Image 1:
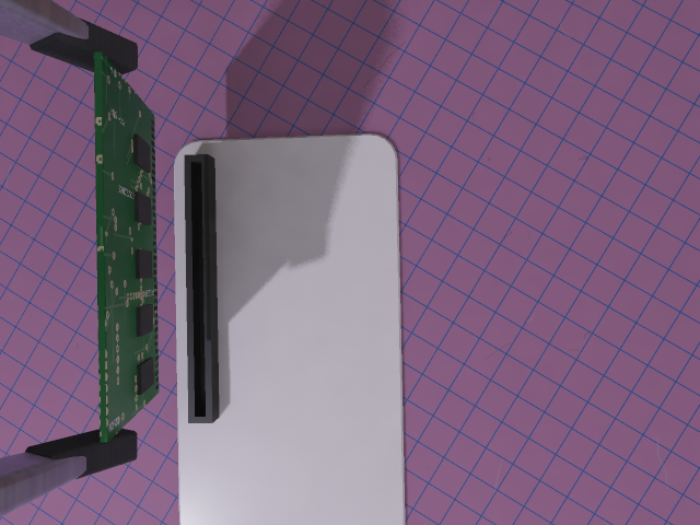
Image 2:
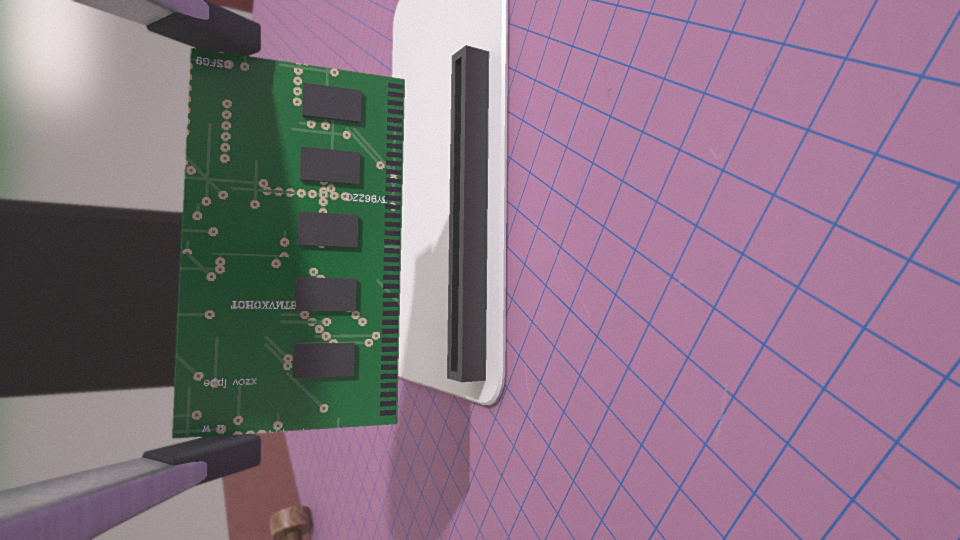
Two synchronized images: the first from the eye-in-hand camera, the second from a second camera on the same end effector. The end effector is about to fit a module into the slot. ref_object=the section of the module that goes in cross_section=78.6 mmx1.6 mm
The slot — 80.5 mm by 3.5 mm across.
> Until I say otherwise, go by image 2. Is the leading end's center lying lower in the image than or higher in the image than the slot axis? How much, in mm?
lower, 9.7 mm
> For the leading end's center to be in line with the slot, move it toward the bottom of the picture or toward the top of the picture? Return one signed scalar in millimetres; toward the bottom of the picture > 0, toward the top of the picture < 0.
-9.7
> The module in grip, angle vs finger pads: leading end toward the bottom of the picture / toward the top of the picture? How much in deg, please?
down, 2°
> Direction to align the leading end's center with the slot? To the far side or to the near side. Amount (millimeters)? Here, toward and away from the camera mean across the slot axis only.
far side, 7.6 mm
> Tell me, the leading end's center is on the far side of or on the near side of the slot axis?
near side
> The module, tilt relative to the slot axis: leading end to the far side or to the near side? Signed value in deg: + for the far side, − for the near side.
-11
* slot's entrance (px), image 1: (198, 288)
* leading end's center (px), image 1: (154, 253)
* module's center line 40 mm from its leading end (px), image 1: (108, 247)
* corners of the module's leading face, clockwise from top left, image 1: (148, 121), (154, 121), (159, 386), (153, 386)
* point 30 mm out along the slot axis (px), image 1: (157, 292)
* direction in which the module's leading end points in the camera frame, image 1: [-0.11, 0.01, 0.99]
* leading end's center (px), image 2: (400, 248)
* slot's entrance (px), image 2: (456, 212)
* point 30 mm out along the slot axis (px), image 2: (340, 201)
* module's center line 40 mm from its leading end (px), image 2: (207, 240)
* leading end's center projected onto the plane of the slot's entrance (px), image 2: (468, 252)
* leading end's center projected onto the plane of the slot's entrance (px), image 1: (178, 255)
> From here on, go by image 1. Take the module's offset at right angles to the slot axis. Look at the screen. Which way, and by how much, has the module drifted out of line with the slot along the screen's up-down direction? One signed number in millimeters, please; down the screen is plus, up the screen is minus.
-10.4 mm
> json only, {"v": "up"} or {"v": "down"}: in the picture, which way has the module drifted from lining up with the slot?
{"v": "up"}
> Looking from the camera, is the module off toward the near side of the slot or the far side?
Far side
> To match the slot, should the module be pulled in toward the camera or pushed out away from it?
Pulled in
